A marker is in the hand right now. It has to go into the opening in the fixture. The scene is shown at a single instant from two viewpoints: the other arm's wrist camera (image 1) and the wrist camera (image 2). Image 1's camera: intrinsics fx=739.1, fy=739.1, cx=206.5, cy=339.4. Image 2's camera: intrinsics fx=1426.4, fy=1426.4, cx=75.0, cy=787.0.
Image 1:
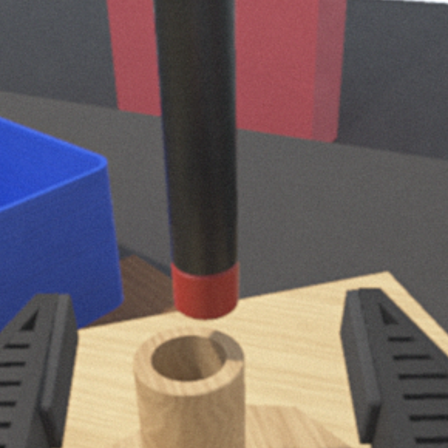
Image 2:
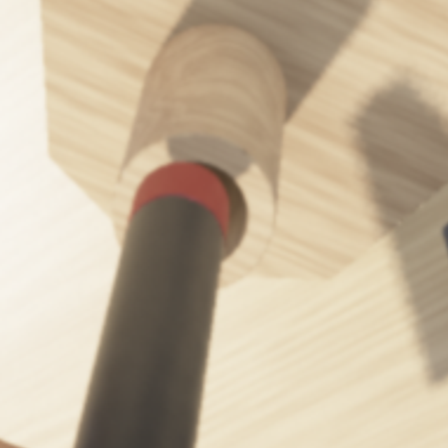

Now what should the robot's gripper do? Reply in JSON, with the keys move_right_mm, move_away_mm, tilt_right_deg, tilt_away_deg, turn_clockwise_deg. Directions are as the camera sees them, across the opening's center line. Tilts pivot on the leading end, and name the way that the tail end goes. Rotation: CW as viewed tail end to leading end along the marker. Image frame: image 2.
{"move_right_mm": 2.2, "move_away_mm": 6.9, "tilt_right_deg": 0, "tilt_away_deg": 0, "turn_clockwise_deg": 0}
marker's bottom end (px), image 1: (206, 304)
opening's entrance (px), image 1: (188, 357)
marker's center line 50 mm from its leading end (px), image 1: (198, 102)
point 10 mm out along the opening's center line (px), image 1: (186, 325)
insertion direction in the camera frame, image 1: [0.03, 0.80, 0.59]
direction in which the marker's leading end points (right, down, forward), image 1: [0.03, 0.80, 0.59]
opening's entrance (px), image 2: (192, 217)
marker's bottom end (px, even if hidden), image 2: (180, 207)
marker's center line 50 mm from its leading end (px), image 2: (149, 370)
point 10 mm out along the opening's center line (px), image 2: (188, 244)
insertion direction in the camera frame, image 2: [0.14, -0.72, 0.68]
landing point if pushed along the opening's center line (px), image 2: (187, 175)
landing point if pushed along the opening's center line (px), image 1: (208, 344)
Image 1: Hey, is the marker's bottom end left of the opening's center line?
no
